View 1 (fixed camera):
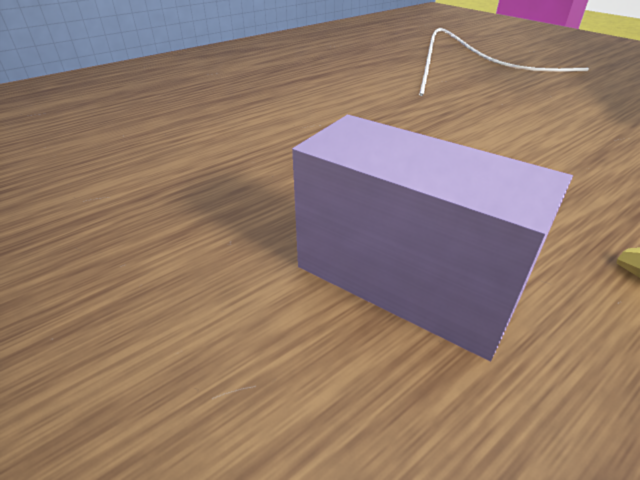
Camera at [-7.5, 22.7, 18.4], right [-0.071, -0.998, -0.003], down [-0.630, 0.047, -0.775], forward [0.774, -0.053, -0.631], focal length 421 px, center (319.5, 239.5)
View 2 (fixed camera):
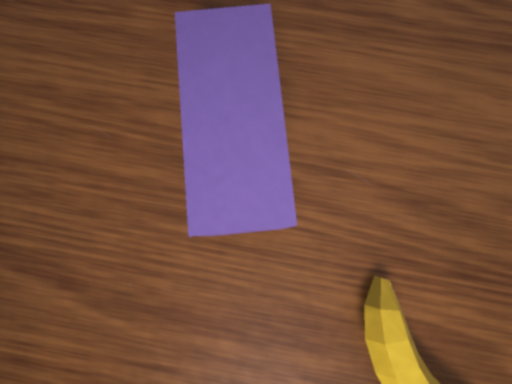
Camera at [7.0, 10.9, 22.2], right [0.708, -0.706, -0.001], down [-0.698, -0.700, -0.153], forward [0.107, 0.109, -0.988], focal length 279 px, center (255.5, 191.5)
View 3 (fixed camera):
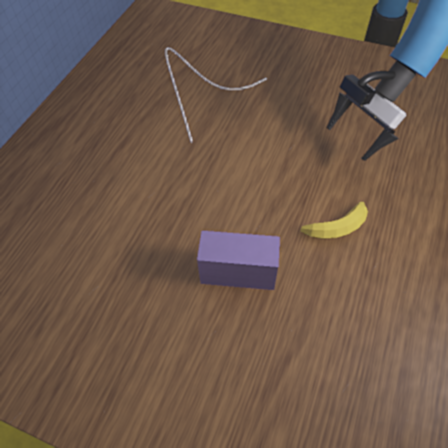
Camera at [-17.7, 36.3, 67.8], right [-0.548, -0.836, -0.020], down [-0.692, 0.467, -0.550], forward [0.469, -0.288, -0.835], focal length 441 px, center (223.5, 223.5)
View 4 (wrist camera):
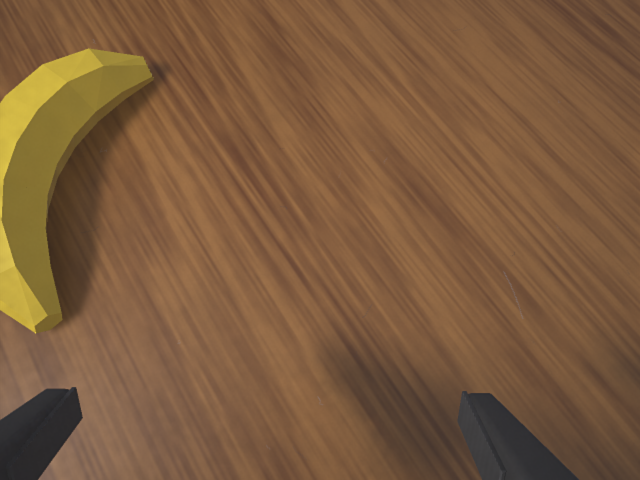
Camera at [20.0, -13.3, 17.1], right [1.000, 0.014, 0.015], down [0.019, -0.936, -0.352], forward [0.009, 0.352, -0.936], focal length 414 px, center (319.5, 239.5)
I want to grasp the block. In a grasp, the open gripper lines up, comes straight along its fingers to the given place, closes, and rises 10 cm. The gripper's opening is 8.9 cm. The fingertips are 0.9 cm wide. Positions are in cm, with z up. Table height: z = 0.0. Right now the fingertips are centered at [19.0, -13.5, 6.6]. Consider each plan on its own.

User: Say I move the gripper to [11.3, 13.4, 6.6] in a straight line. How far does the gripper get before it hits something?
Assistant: About 24.9 cm

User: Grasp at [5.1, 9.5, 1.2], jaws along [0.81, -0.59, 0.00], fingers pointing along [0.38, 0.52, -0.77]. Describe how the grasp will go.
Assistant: The fingers miss it, and close on air.
